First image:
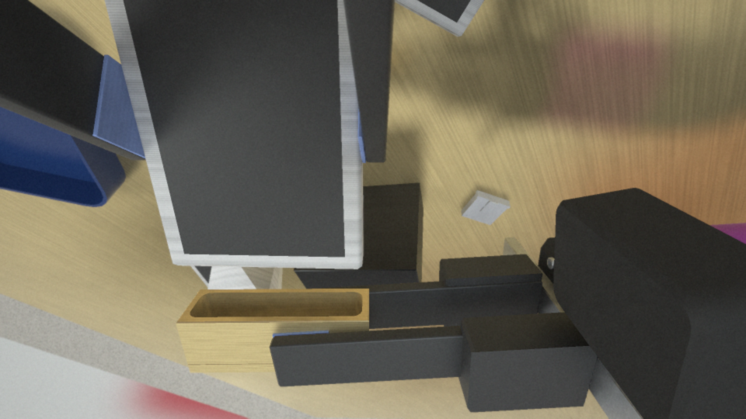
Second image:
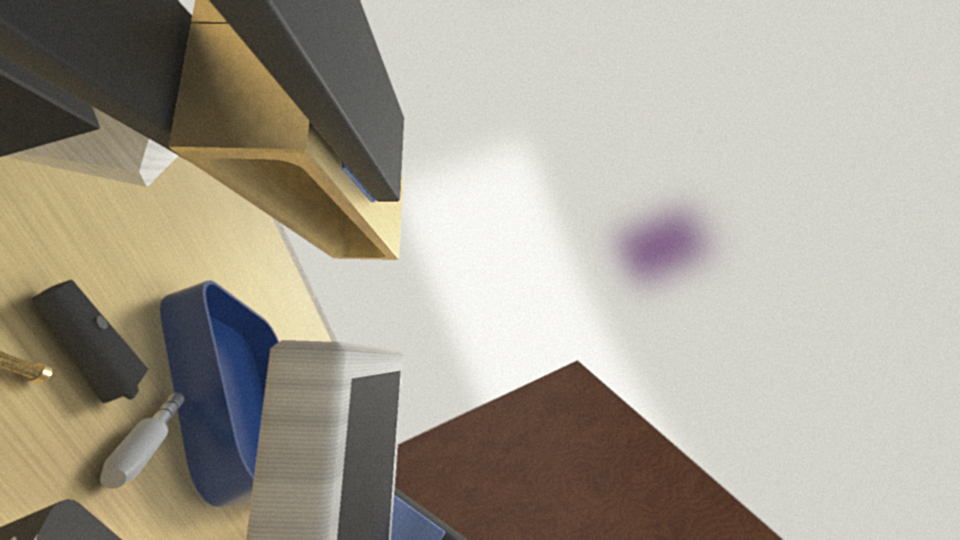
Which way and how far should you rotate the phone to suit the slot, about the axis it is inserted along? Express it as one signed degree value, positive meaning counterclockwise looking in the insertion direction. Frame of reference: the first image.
+2°
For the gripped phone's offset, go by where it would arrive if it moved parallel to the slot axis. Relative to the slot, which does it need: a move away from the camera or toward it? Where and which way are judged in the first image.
away
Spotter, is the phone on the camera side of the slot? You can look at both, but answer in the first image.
Yes
